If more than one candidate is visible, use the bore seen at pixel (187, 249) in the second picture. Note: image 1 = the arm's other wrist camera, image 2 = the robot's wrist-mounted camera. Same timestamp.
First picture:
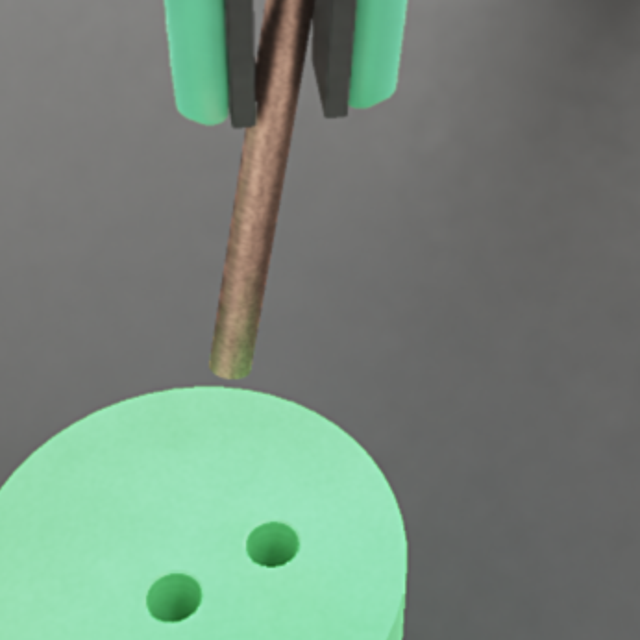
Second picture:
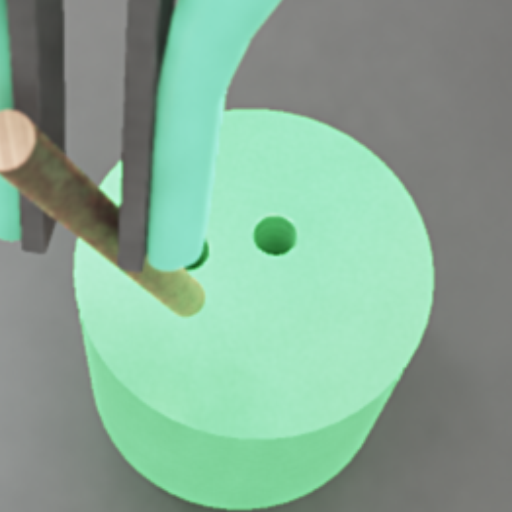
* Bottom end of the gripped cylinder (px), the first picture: (229, 367)
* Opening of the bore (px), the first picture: (272, 542)
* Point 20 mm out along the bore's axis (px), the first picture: (263, 402)
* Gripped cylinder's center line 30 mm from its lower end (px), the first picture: (279, 67)
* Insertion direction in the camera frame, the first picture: [-0.01, 0.76, 0.64]
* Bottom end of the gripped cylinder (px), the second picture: (186, 298)
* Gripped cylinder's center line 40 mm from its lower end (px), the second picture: (49, 178)
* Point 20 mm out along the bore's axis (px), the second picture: (190, 165)
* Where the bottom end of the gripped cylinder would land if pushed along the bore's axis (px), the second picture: (184, 342)
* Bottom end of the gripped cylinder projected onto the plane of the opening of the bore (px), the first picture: (237, 453)
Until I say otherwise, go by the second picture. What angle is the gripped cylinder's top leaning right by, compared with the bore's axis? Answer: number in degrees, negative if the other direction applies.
-15
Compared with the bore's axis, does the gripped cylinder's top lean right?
No
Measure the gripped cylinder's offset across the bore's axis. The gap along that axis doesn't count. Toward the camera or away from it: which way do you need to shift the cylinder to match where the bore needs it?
Away
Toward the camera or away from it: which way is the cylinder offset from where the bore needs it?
Toward
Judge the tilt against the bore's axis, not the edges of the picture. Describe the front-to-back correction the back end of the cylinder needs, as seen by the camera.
Leaning away from the camera
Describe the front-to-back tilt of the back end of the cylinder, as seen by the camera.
Leaning toward the camera
